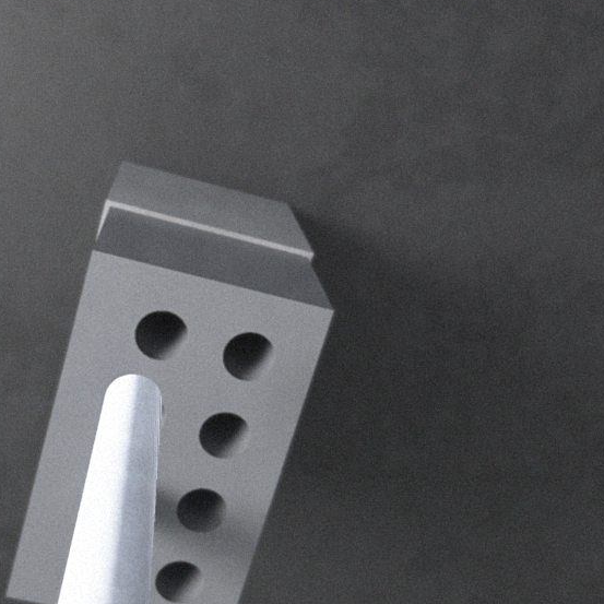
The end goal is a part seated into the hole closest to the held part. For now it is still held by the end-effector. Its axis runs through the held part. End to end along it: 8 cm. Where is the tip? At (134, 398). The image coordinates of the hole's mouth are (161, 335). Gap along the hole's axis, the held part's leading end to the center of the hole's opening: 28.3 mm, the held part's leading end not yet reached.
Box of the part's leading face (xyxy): [108, 375, 159, 421]
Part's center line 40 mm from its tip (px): (114, 535)
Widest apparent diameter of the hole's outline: 54 px
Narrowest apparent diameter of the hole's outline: 50 px
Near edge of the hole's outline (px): (164, 310)
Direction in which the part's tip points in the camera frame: [-0.05, -0.21, 0.98]
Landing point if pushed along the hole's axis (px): (142, 335)

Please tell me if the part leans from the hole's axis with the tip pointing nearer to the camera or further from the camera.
Further

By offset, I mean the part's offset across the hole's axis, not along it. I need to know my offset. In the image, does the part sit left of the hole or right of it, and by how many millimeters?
Left of it, 3.9 mm

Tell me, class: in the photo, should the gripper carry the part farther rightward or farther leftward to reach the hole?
It should carry it farther rightward.
